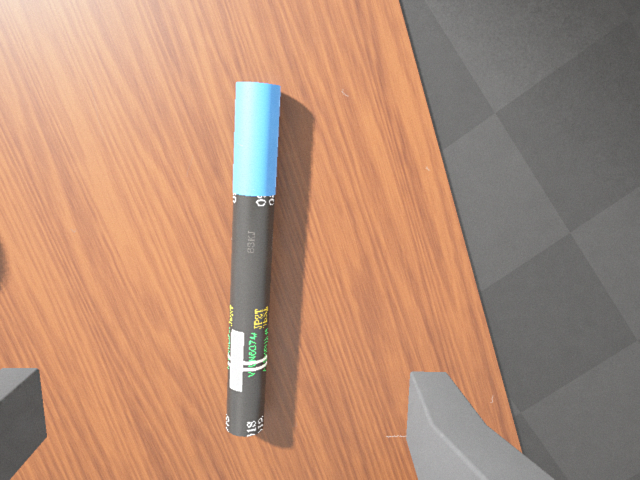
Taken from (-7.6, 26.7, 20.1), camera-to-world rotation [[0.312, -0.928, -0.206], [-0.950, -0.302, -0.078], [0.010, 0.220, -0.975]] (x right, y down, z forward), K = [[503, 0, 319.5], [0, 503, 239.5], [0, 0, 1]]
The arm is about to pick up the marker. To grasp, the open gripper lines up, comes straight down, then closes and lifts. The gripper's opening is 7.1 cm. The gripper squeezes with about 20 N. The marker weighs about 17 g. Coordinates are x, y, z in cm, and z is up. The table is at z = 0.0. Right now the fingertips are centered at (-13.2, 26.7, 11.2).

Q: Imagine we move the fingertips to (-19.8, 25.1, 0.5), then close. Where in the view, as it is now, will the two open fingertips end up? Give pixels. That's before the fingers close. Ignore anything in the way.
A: (179, 413) and (344, 414)

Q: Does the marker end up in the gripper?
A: Yes.
